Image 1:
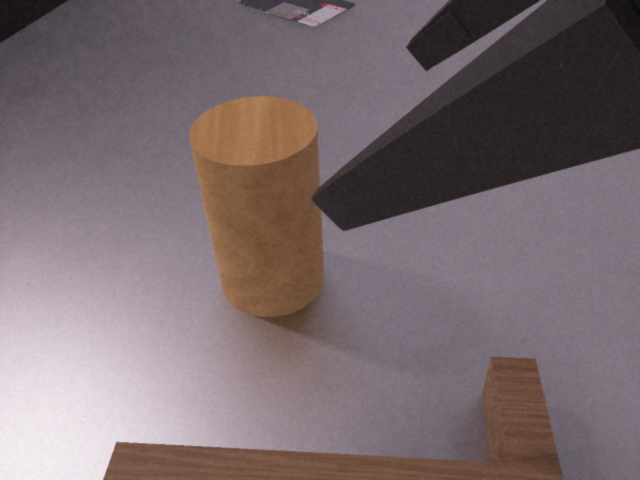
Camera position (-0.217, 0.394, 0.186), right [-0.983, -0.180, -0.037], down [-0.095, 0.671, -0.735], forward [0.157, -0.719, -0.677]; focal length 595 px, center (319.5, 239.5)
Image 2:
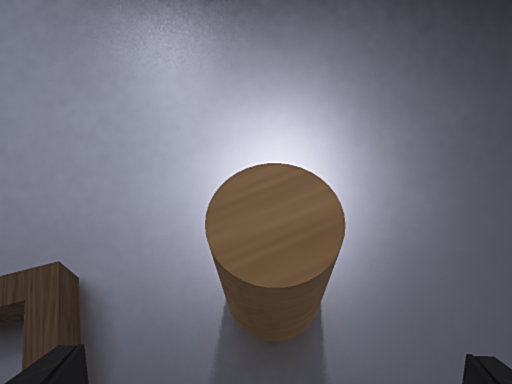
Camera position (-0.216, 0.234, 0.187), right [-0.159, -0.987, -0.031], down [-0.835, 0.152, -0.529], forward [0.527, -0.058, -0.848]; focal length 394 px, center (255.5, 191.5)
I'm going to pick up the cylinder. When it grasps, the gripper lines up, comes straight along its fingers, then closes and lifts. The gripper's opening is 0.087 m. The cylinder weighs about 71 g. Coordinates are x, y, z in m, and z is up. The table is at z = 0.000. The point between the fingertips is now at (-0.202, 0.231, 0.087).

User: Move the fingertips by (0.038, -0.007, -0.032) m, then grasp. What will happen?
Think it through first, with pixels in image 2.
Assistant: Open fingertips: (150, 262) and (396, 266)
Their height above the table: 0.055 m
Way in: clear.
The fingers overlap it by 0.025 m from their tips.
Width at the pads: 0.043 m
Once gripped, the pads press on it about 10° from head-on.
Weight: about 71 g
Center of mass: (273, 263)
The pads can hold that.
Answer: It's held firmly, and lifts cleanly.

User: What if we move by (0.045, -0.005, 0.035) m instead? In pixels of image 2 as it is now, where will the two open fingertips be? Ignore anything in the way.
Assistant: (62, 122) and (461, 123)
